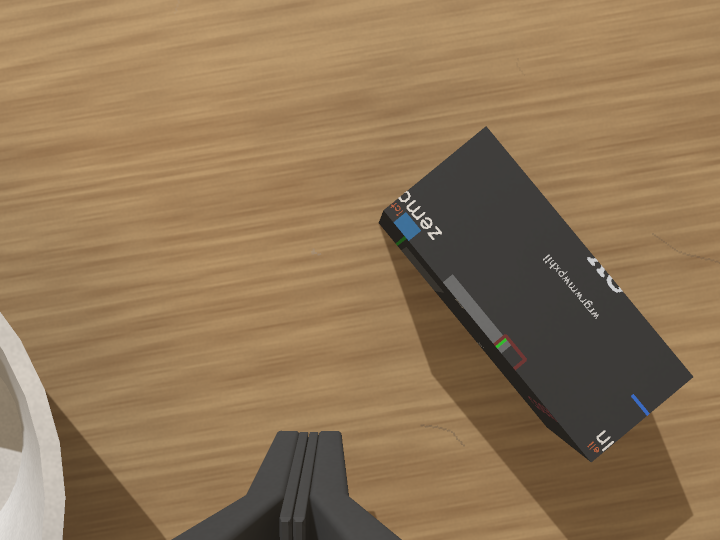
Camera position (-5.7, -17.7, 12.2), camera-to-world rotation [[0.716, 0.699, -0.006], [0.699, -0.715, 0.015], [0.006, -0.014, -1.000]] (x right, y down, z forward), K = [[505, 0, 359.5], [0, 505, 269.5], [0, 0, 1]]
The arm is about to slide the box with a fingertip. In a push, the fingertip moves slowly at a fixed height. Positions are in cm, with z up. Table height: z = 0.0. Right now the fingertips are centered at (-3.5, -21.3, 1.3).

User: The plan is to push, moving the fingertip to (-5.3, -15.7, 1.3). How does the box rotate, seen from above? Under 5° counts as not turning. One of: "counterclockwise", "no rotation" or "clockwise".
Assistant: clockwise
